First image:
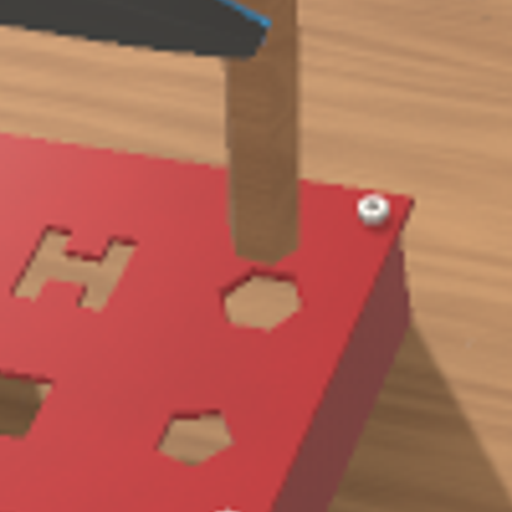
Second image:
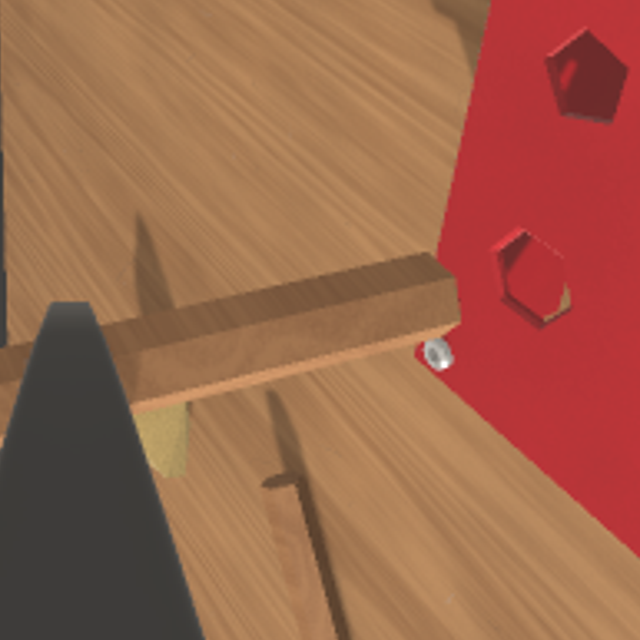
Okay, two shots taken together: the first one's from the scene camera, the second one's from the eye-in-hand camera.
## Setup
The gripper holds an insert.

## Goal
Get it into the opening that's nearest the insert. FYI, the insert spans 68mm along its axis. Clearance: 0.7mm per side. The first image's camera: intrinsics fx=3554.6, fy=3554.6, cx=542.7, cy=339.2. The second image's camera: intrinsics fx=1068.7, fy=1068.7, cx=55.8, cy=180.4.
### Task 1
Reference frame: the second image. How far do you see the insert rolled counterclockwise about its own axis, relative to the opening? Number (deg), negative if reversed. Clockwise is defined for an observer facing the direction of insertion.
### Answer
0
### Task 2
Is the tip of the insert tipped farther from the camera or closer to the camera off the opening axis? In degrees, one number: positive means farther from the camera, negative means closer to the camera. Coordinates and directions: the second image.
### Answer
-4
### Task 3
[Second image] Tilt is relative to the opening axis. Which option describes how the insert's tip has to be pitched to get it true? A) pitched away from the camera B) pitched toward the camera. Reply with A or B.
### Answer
A
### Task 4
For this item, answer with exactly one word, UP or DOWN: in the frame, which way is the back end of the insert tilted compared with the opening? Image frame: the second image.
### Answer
UP
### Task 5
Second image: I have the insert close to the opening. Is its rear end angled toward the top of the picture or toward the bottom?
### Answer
Top
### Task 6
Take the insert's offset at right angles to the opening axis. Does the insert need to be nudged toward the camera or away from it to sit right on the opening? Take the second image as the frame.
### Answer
Toward it
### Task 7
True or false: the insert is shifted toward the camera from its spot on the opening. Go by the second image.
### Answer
False
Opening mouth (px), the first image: [261, 298]
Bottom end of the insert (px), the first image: [265, 239]
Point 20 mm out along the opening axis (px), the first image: [245, 209]
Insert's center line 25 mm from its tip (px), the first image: [262, 129]
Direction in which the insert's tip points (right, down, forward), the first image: [-0.04, 0.66, 0.75]
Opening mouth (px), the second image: [528, 278]
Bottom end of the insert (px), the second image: [435, 294]
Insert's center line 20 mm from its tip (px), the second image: [306, 325]
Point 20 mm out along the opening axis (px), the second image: [416, 320]
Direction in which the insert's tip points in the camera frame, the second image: [0.95, -0.18, 0.26]
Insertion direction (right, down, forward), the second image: [0.90, -0.25, 0.35]
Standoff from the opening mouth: 14 mm
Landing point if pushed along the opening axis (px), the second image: [514, 265]
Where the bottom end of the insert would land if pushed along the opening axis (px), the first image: [276, 302]
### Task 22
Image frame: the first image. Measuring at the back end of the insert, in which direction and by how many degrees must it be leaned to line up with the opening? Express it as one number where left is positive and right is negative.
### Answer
+6°
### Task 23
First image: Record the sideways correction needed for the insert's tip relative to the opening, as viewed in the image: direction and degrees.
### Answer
Right, 6°
